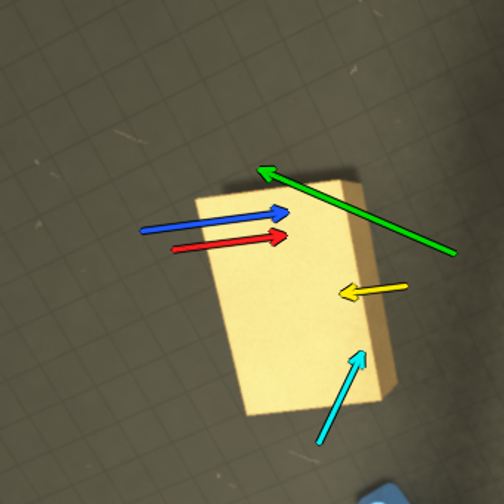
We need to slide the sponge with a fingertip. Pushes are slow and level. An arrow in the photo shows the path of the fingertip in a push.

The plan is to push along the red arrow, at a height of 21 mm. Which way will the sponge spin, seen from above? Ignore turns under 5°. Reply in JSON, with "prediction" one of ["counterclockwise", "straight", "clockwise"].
{"prediction": "clockwise"}
